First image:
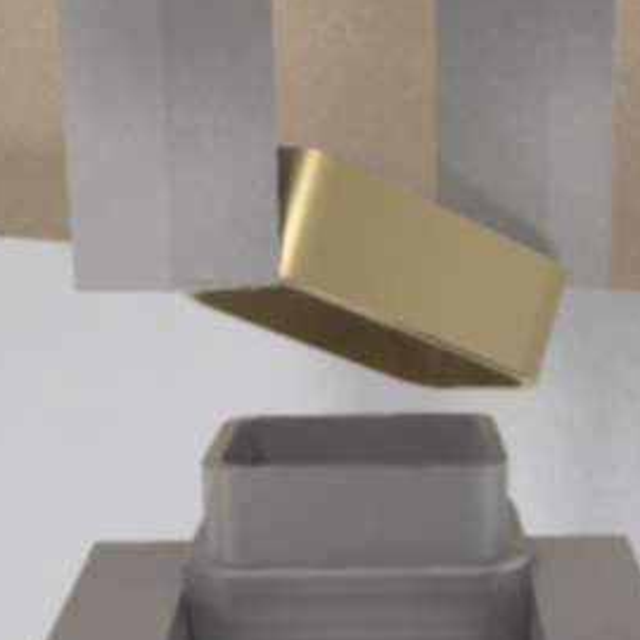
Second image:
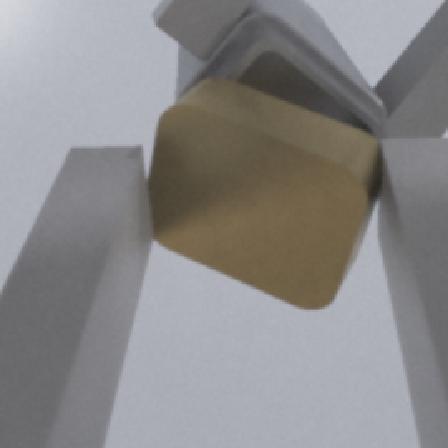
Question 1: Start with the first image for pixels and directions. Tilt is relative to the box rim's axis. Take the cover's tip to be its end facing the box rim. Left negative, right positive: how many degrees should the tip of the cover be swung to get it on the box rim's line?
18°
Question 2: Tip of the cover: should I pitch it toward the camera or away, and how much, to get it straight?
Away, 21°
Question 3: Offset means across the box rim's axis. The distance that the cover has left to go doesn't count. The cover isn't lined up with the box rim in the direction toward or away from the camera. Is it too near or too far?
Too far
